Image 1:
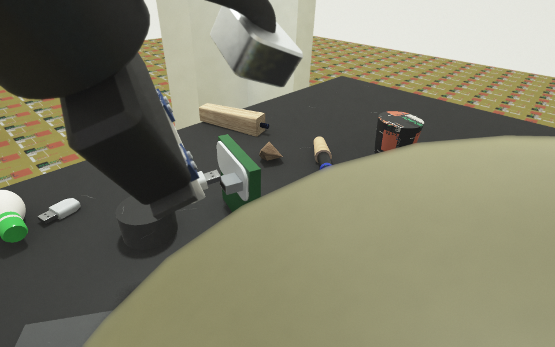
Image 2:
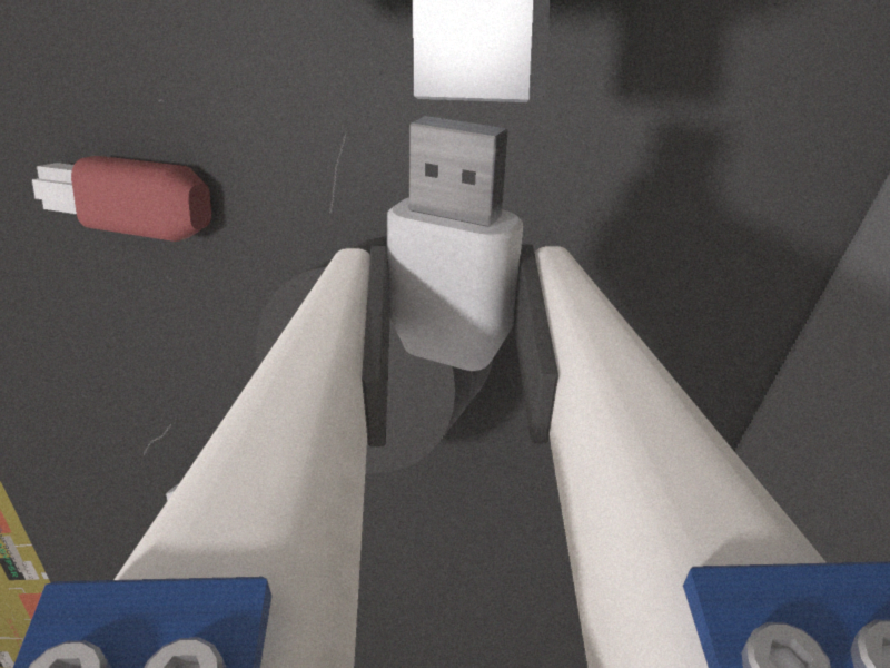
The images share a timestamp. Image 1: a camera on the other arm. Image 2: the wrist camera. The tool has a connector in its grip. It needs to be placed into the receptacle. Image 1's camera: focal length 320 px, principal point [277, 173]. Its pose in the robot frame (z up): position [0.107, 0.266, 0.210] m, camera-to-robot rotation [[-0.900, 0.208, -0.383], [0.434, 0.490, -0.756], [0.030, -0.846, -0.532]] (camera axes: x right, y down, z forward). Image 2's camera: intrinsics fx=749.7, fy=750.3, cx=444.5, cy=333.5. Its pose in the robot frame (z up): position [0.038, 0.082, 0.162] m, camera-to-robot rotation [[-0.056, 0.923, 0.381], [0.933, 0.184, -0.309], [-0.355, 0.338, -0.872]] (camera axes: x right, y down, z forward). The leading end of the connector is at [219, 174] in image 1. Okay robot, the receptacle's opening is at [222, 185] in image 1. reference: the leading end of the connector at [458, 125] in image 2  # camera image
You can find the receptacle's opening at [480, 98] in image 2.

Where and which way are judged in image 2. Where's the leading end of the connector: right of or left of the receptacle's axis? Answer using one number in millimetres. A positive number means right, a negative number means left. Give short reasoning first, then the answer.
Leading end at [458, 125], receptacle at [480, 98]
Gap along the axis ≈ 2.5 mm
Pushed straight in, it lands at [459, 105]
Its miss has a component of 21.0 px left
Scale that way ≈ 7.47 px/mm
Offset = 21.0 / 7.47 = 2.8 mm
So: -2.8
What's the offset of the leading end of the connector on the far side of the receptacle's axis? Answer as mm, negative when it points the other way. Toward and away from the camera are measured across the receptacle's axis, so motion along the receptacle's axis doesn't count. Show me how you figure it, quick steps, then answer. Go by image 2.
Image 2: leading end at [458, 125], receptacle at [480, 98]
Image 1: leading end at [219, 174], receptacle at [222, 185]
Let g be the gap along the axis, d the offset away from image 2's camera, and s the offset to the right in image 2
s ≈ -2.8 mm
In image 2 it looks 3.3 mm out along the axis: 1.0 g - 0.07 d = 3.3
In image 1 it looks -9.2 mm across the axis (down is positive): 0.58 d + 0.81 s = -9.2
Solving: g = 2.5 mm, d = -12.0 mm
So: -12.0
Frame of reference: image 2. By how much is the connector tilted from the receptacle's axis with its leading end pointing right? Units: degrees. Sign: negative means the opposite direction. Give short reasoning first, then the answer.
Leading end at [458, 125]
30 mm back along its center line: [450, 328]
If it were straight, that would be at [456, 343]
The difference has a component of 7.0 px left
At about 6.88 px/mm, that's 7.0 / 6.88 = 1.0 mm
Its tail end leans asin(1.0 / 30) = 2° that way, so its leading end points right
So: 2
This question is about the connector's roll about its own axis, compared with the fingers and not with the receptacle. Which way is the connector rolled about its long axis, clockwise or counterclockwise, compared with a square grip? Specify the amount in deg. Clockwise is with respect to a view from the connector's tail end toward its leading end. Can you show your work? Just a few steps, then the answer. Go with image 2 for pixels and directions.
Across its leading end, its midline runs from [416, 119] to [502, 132]
Square in the fingers, that would run from [411, 124] to [505, 126]
So it's rolled about 26° counterclockwise
So: 26 degrees counterclockwise
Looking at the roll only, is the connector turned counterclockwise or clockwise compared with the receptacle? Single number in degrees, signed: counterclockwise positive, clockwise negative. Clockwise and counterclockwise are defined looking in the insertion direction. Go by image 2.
4
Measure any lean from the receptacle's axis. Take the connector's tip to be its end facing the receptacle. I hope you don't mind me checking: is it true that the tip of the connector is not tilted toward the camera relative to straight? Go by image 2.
No
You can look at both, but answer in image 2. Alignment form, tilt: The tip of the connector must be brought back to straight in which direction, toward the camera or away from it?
The tip must be brought back 10° away from the camera.
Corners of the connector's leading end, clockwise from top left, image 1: [216, 169], [220, 175], [221, 180], [218, 173]
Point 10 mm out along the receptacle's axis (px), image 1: [211, 188]
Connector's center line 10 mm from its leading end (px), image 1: [207, 178]
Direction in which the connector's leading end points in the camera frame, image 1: [0.91, -0.31, 0.28]
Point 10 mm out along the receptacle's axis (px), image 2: [478, 170]
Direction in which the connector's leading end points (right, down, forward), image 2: [0.03, -0.86, -0.51]
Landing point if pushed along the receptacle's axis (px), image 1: [222, 174]
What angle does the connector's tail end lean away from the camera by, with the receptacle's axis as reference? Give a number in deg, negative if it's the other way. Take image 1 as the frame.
9
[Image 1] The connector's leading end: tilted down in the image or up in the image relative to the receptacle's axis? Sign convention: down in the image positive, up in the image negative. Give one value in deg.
-4
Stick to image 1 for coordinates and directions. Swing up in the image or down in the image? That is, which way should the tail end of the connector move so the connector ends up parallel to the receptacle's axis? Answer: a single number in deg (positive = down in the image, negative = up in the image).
-4
